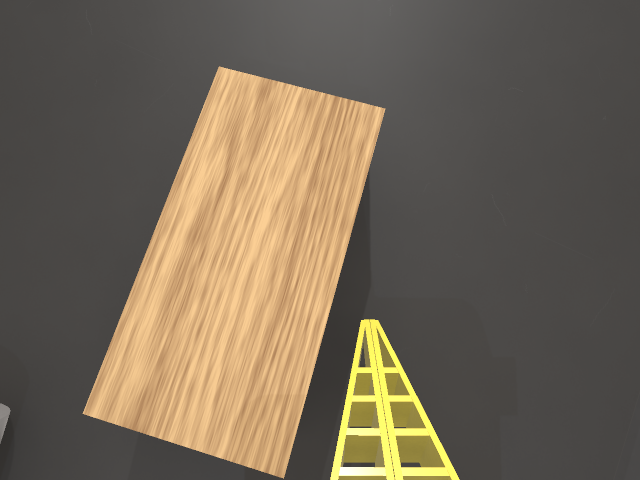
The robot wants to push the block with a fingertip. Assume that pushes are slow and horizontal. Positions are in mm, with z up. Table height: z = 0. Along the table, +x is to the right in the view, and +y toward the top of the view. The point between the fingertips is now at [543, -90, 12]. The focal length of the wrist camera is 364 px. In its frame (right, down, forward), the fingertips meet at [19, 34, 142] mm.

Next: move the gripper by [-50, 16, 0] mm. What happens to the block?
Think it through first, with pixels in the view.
The push goes from [368, 327] to [242, 287].
In the view, it goes mostly left.
The center of mass is at [258, 258]. Projected to the push's height, it's at [262, 262].
The push's line passes below the center of mass.
Pushing left, below the center of mass, turns it clockwise.
Answer: It slides, and turns clockwise by about 25° (seen from above).
